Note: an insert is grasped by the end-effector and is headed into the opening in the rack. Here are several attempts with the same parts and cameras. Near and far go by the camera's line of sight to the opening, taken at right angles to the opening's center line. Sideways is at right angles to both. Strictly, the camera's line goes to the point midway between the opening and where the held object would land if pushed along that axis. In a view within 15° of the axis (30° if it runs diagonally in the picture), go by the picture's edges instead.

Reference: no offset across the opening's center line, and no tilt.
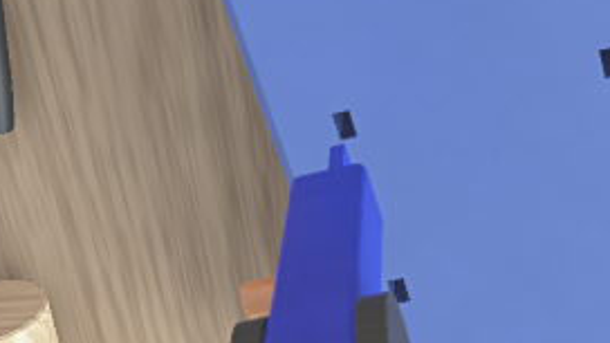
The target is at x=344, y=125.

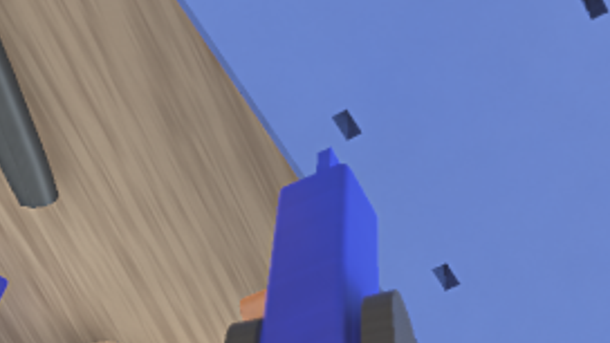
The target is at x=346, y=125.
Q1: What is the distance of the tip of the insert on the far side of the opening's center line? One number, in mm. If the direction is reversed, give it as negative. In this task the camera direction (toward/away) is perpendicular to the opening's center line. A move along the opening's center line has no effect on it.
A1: 1.1

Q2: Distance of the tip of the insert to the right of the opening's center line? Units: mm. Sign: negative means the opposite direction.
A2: -1.6

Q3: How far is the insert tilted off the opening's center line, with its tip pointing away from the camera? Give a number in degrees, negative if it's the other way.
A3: 1

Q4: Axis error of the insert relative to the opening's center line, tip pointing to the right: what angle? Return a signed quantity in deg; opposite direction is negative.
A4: -2

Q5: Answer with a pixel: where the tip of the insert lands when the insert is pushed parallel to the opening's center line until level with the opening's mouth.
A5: x=334, y=131

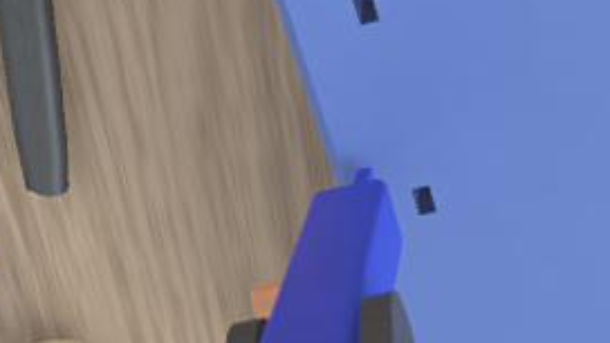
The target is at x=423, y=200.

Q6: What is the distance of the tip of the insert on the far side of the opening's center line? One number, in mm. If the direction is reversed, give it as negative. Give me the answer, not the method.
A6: -3.1

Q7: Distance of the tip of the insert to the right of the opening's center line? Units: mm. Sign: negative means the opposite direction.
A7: -7.1

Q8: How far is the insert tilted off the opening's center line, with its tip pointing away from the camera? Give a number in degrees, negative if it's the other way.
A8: 6

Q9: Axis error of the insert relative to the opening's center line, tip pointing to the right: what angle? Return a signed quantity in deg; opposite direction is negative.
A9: 5

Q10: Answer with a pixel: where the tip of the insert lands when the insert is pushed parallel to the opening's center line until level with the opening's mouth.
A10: x=368, y=179

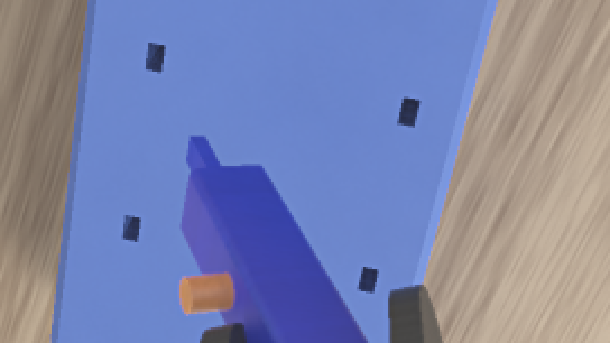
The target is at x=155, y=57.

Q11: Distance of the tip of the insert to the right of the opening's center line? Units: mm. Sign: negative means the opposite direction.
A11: 10.0

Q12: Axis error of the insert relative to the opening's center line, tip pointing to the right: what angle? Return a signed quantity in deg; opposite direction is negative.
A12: -29

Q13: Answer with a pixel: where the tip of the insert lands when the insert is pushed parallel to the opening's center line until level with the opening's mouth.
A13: x=221, y=90

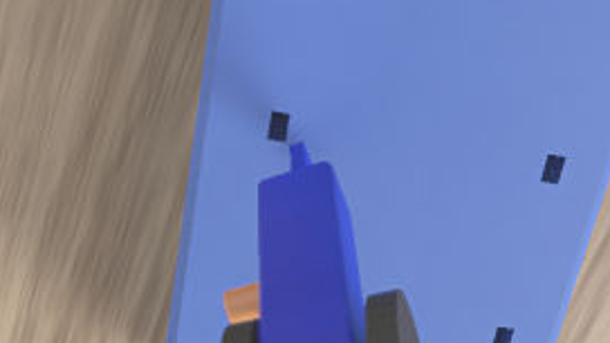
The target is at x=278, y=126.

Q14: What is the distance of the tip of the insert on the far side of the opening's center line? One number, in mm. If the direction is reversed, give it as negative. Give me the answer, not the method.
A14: 3.2

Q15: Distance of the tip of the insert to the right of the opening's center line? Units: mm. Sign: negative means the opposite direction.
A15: 3.1

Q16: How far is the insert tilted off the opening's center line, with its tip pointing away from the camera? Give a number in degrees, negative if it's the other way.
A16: 0

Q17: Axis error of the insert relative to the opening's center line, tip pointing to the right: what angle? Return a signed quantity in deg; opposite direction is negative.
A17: -4

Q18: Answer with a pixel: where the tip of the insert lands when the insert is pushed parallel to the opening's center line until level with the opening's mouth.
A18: x=301, y=151

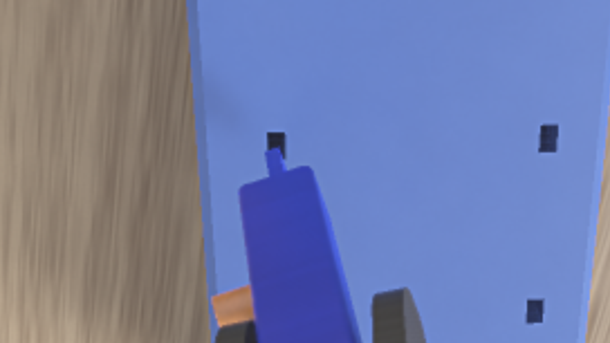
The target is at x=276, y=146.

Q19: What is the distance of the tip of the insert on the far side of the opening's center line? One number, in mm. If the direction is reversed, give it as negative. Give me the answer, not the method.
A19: -0.2

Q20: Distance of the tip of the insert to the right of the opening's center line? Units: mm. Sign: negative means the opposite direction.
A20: -0.1

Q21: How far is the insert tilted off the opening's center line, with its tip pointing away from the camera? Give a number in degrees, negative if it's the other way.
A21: 0

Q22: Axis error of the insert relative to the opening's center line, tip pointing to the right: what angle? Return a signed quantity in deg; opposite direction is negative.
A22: -6

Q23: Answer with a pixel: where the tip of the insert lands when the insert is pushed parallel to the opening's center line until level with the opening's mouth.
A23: x=276, y=145

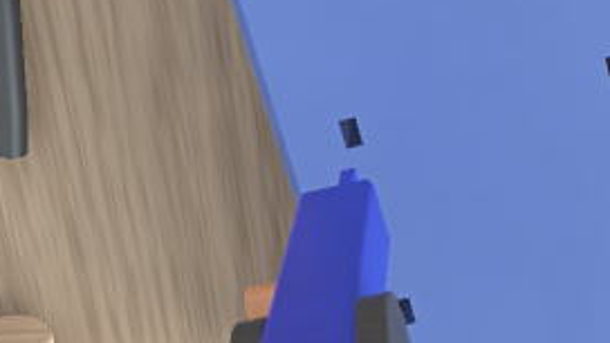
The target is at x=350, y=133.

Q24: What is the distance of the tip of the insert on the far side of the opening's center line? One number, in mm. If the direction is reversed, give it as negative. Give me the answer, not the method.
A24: 3.3

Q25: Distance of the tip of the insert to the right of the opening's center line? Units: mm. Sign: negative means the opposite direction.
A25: 1.3

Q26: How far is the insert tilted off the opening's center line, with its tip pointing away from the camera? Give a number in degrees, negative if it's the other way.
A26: -1

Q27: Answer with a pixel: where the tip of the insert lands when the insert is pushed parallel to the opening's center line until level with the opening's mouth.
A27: x=356, y=157

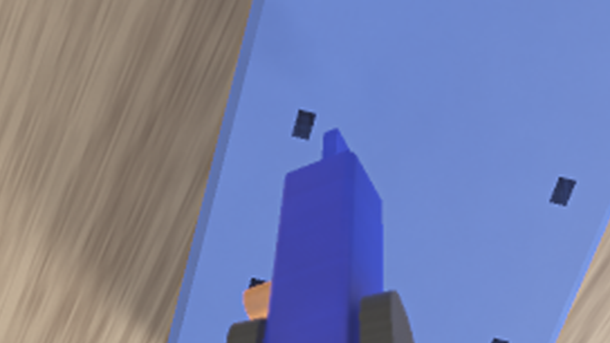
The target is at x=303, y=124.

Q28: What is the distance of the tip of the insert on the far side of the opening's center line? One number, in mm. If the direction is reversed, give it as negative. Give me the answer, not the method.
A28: -1.6

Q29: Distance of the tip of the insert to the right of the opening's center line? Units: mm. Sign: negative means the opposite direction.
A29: 4.4

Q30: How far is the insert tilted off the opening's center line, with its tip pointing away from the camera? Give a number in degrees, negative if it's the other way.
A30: -4

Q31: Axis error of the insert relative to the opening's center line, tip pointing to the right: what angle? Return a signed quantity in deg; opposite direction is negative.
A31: -1

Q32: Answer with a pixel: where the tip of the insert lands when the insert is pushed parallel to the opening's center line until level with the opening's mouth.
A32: x=339, y=118
